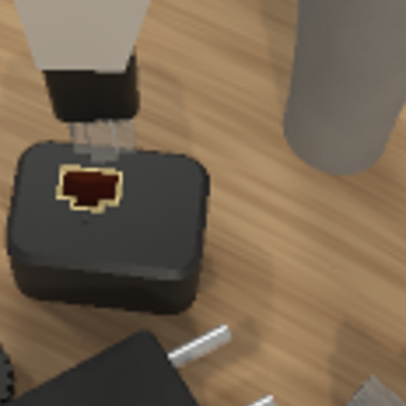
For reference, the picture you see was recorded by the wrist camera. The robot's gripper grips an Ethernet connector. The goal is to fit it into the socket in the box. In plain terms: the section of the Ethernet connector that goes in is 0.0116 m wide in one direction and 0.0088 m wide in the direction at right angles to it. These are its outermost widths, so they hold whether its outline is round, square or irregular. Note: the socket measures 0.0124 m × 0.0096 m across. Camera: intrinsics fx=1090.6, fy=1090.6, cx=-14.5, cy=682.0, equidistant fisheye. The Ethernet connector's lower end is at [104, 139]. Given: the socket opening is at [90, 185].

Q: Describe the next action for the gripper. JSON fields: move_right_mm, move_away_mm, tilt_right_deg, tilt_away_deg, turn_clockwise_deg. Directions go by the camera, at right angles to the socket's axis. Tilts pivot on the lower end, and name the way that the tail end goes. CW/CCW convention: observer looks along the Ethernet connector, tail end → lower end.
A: {"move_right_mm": -3.7, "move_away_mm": 6.6, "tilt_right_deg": 4, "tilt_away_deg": -2, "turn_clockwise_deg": 6}
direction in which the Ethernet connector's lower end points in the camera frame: [0.20, 0.08, 0.98]
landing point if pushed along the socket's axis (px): [108, 209]
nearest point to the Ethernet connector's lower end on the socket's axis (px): [84, 113]
